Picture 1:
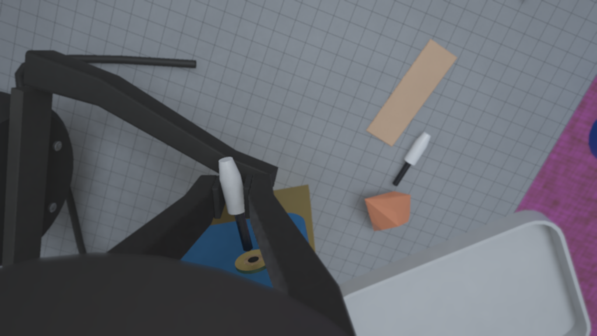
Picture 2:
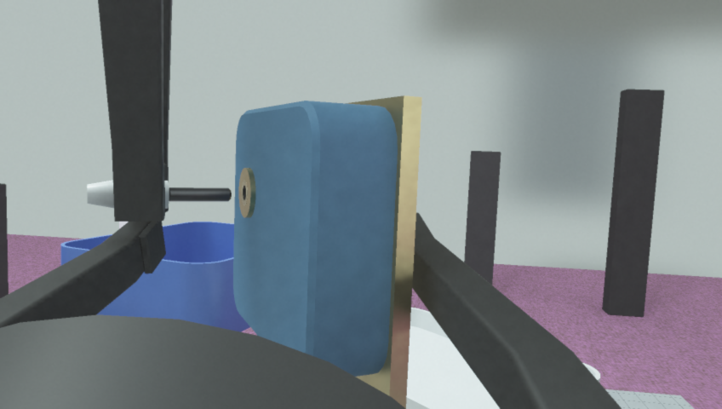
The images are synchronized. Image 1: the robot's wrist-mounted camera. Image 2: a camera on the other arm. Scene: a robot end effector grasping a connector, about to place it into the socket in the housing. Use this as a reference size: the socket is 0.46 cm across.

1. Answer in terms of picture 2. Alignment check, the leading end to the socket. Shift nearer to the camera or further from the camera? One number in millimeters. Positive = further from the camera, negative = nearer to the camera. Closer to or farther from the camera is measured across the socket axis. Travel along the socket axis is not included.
1.0
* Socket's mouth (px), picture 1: x=253, y=259
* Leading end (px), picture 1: x=248, y=249
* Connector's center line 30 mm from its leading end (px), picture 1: x=231, y=181
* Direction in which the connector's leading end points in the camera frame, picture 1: [0.18, 0.92, 0.35]
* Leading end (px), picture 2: x=230, y=194
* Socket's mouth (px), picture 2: x=244, y=192
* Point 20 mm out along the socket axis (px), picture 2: x=176, y=192
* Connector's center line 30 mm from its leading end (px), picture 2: x=122, y=194
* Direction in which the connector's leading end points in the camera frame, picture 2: [0.91, 0.00, 0.41]
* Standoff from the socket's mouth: 4.5 mm
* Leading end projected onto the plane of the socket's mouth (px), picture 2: x=245, y=194
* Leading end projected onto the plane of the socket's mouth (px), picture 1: x=250, y=259
